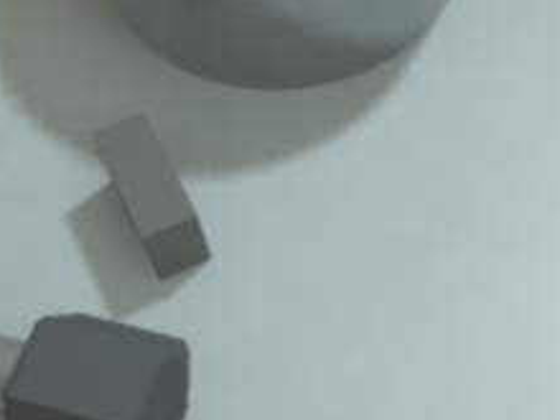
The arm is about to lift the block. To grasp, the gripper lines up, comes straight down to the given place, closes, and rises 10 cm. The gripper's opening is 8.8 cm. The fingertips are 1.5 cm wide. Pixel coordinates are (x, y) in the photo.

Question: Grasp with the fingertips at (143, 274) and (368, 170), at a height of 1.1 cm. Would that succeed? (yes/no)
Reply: no
